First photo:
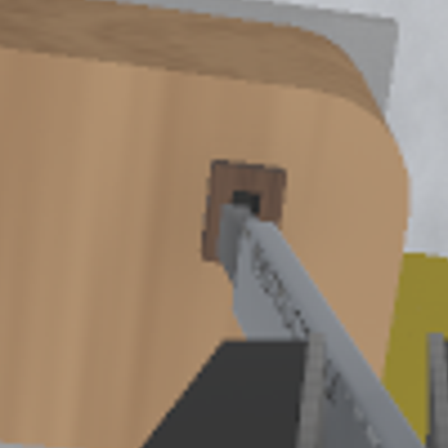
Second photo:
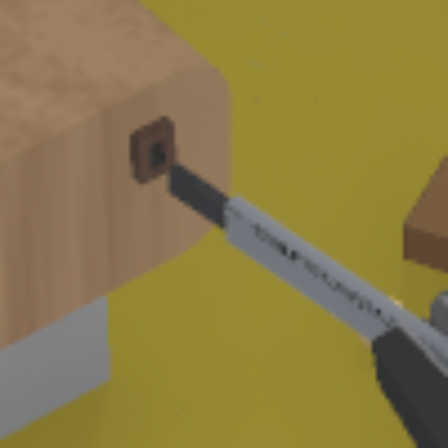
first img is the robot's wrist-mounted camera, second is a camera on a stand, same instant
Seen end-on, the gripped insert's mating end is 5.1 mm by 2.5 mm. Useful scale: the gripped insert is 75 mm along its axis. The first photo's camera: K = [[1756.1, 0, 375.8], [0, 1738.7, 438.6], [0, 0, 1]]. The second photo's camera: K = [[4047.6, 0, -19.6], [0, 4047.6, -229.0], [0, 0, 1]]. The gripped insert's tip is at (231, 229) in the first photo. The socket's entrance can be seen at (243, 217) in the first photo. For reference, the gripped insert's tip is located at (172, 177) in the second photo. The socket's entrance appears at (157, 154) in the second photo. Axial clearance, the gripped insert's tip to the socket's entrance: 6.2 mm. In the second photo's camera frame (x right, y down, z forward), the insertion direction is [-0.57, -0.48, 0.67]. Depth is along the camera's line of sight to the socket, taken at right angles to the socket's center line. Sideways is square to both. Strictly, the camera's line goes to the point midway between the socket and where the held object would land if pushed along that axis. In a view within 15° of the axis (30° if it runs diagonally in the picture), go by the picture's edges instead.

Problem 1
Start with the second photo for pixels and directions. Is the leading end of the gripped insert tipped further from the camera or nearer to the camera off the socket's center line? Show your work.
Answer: Leading end at (172, 177)
50 mm back along its center line: (387, 324)
If it were straight, that would be at (359, 347)
The difference has a component of 7.2 px further from the camera
At about 3.42 px/mm, that's 7.2 / 3.42 = 2.1 mm
Its tail end leans asin(2.1 / 50) = 2° that way, so its leading end points nearer to the camera
=> Nearer
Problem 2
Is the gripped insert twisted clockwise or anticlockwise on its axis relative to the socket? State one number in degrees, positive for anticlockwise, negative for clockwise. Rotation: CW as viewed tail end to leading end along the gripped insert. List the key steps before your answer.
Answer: Across its leading end, its midline runs from (167, 180) to (178, 173)
Matched to the socket, that would run from (167, 180) to (178, 173)
So it's rolled about 0°
=> 0
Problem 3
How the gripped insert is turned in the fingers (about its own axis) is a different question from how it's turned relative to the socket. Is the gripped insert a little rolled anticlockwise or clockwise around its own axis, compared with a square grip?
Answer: Clockwise
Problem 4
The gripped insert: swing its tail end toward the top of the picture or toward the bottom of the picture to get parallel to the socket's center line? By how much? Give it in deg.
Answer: 6° down
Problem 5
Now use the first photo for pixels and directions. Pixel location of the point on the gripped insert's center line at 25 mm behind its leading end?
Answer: (273, 302)
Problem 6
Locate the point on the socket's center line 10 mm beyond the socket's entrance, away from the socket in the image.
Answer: (246, 243)
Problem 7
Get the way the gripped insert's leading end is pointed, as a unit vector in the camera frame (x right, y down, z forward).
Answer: [-0.22, -0.36, 0.91]
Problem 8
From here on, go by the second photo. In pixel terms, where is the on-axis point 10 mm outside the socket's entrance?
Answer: (193, 186)
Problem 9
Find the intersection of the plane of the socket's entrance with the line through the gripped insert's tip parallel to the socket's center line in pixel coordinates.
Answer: (150, 157)
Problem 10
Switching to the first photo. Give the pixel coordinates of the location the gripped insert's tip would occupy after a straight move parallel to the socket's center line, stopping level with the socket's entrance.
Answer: (230, 213)
